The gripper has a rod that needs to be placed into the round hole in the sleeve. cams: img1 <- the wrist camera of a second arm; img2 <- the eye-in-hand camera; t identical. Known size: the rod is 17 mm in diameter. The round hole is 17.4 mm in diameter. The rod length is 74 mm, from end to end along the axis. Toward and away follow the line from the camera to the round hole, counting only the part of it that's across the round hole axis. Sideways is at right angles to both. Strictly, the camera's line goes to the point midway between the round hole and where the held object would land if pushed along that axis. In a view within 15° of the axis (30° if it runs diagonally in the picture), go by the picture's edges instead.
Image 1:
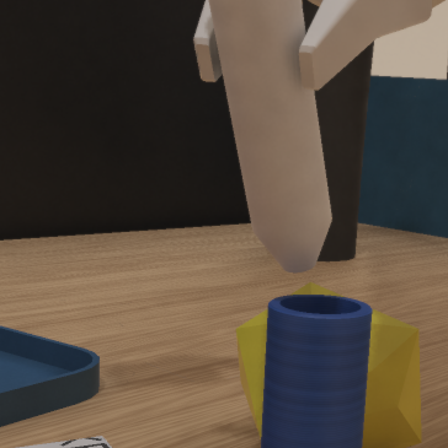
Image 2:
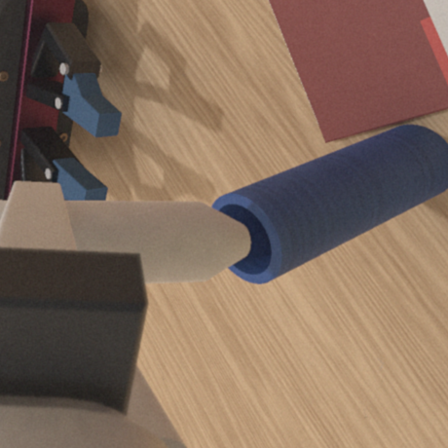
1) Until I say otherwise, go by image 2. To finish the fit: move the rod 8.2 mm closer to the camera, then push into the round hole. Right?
No. That move goes the wrong way. Swing the rod's tail end 19.7° down in the image and 6.4° closer to the camera, pivoting on its tip. Shift the rod 8.2 mm farther from the camera. Then guide it straight in.
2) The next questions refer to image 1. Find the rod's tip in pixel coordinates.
(299, 264)
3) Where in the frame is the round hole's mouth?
(320, 304)
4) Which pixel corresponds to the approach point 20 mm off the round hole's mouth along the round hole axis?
(326, 212)
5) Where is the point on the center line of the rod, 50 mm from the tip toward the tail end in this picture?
(261, 35)
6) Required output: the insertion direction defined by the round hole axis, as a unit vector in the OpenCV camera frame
[-0.08, 0.98, 0.18]
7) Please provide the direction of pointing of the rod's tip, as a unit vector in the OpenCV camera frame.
[0.08, 0.87, 0.49]
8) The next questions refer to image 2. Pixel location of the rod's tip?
(241, 240)
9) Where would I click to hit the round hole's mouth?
(241, 239)
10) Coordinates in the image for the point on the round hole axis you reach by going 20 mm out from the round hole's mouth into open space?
(177, 267)
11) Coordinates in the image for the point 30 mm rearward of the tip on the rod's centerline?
(112, 242)
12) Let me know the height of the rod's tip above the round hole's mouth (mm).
7.3 mm
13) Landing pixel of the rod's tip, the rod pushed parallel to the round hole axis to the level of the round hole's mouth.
(263, 230)
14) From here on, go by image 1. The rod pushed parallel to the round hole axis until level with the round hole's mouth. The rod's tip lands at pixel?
(297, 297)
